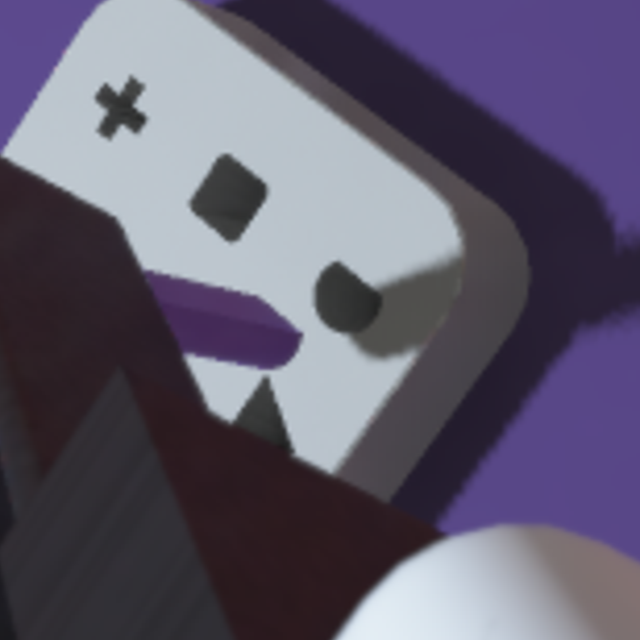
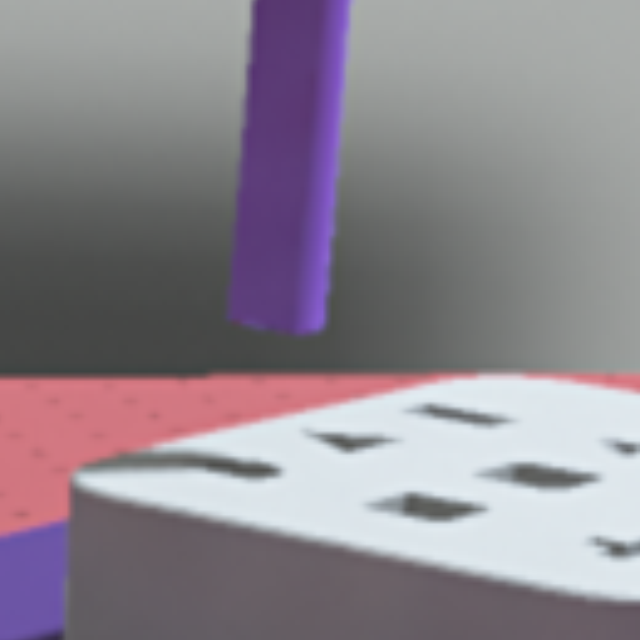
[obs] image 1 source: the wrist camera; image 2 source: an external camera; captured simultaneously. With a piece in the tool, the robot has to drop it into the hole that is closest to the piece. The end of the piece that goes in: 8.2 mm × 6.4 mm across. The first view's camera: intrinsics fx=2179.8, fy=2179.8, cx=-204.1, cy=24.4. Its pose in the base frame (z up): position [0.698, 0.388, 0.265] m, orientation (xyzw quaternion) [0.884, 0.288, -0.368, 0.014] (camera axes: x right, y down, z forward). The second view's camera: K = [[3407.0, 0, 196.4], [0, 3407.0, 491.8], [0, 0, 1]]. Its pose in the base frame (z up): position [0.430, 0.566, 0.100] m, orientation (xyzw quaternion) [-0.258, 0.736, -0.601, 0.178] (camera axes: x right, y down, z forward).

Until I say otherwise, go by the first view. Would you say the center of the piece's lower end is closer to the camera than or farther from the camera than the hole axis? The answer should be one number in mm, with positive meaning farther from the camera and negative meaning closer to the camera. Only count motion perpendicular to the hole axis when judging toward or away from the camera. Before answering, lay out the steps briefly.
The first view: leading end at (270, 332), hole at (347, 296)
The second view: leading end at (275, 325), hole at (233, 469)
Let g be the gap along the axis, d the offset away from the first view's camera, and s the offset downward in the first view
s ≈ 5.5 mm
In the first view it looks 7.2 mm out along the axis: 0.47 g + 0.88 d - 0.02 s = 7.2
In the second view it looks 12.4 mm out along the axis: 0.98 g - 0.03 d + 0.21 s = 12.4
Solving: g = 11.5 mm, d = 2.1 mm
Answer: 2.1

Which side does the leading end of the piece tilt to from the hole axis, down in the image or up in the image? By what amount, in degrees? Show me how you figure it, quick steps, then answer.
Leading end at (270, 332)
20 mm back along its center line: (168, 310)
If it were straight, that would be at (172, 315)
The difference has a component of 4.9 px up in the image
At about 9.87 px/mm, that's 4.9 / 9.87 = 0.5 mm
Its tail end leans asin(0.5 / 20) = 1° that way, so its leading end points down in the image
Answer: 1 deg down

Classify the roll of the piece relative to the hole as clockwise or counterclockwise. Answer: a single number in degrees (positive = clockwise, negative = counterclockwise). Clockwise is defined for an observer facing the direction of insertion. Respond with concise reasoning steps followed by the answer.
Across its leading end, its midline runs from (254, 356) to (287, 308)
Matched to the hole, that would run from (254, 356) to (287, 308)
So it's rolled about 0°
Answer: 0

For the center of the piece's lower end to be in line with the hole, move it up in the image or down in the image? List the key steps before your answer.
Leading end at (270, 332), hole at (347, 296)
Gap along the axis ≈ 11.6 mm
Pushed straight in, it lands at (322, 341)
Its miss has a component of 49.0 px down in the image
Scale that way ≈ 8.96 px/mm
Offset = 49.0 / 8.96 = 5.5 mm
Answer: up
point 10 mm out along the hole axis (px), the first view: (303, 287)
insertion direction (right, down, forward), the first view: [0.66, 0.19, 0.73]
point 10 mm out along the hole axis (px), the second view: (239, 352)
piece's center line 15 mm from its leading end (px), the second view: (289, 150)
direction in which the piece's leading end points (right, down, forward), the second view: [-0.07, 0.97, 0.24]
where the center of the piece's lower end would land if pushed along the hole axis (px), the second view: (268, 458)
